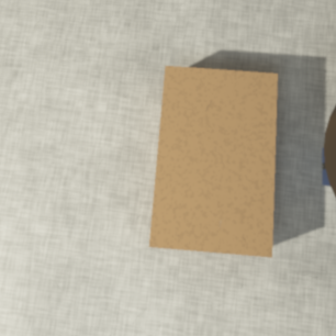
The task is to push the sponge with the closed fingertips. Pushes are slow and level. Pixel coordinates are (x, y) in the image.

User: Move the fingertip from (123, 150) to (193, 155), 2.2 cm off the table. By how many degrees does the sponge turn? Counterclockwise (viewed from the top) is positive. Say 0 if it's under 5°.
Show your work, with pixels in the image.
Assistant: In the image, it goes mostly right.
The center of mass is at (214, 158).
The push's line passes through the center of mass.
Pushing right, through the center of mass, slides it with almost no turn.
Answer: 0
